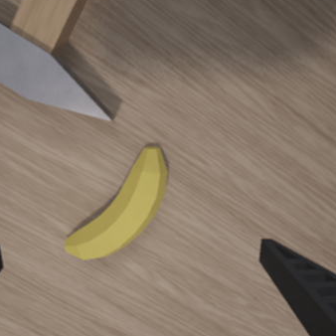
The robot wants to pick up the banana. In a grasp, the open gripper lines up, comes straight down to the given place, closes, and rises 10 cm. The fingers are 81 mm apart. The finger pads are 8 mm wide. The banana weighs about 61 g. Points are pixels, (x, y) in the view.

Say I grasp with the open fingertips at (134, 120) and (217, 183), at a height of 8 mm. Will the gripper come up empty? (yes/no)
yes
